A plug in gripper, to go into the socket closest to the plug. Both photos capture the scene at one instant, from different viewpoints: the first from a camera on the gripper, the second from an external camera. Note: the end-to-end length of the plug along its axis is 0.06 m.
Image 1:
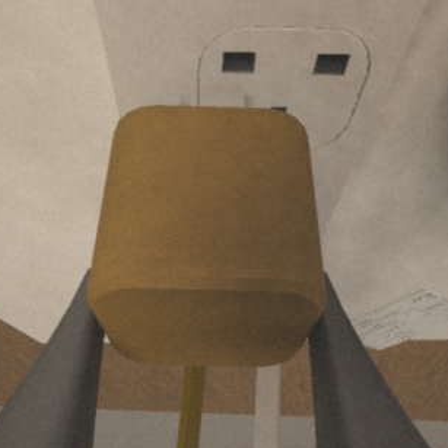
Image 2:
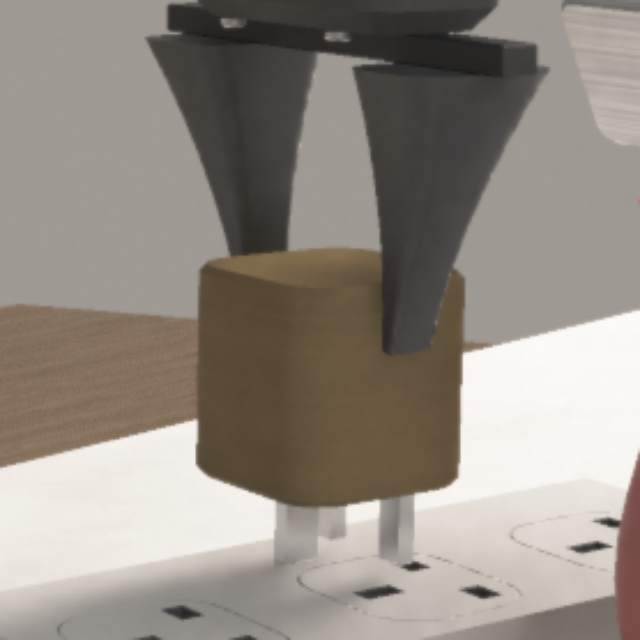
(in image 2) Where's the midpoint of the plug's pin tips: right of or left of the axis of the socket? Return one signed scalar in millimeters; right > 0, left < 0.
-16.8
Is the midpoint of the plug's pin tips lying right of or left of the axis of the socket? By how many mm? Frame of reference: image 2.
left, 16.8 mm
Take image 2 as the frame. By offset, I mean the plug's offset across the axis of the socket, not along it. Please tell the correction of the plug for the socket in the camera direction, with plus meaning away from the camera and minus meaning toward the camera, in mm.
-8.3 mm
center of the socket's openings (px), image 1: [278, 97]
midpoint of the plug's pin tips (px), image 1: [211, 130]
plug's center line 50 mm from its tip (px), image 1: [207, 294]
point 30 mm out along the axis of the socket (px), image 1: [286, 189]
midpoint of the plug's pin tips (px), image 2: [325, 555]
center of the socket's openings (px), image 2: [408, 586]
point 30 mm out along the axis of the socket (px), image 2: [411, 440]
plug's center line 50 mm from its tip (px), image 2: [330, 314]
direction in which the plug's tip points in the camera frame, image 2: [-0.01, 0.99, 0.14]
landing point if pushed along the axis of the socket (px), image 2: [324, 571]
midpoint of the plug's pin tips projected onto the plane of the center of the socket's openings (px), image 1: [211, 121]
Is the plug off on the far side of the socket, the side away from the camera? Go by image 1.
Yes
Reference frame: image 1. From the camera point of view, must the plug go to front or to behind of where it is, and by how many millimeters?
To front, 5.9 mm
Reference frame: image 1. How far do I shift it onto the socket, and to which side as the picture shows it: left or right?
17.8 mm to the right
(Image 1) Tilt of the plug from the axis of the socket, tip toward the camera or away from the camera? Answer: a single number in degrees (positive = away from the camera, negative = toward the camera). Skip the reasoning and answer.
+1
